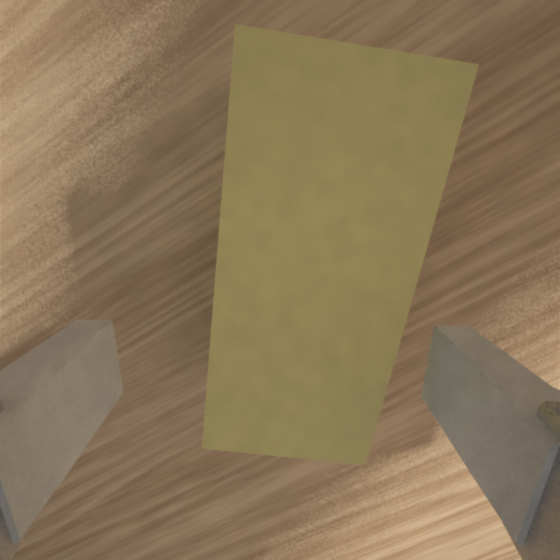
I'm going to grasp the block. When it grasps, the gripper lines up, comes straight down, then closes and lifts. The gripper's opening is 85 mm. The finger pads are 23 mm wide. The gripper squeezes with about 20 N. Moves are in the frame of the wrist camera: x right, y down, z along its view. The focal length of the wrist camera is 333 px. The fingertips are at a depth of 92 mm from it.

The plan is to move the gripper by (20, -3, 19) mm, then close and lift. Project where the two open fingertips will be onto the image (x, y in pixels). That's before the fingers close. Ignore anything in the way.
(207, 334) and (461, 337)

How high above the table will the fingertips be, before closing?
3 mm

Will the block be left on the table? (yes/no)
no

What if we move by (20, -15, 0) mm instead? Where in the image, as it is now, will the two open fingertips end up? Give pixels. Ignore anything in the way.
(192, 304) and (499, 309)

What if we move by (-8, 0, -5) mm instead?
(77, 362) and (403, 366)

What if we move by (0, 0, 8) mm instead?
(131, 352) and (415, 356)

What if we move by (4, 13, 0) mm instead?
(131, 406) and (440, 410)

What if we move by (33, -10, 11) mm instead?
(243, 316) and (517, 320)
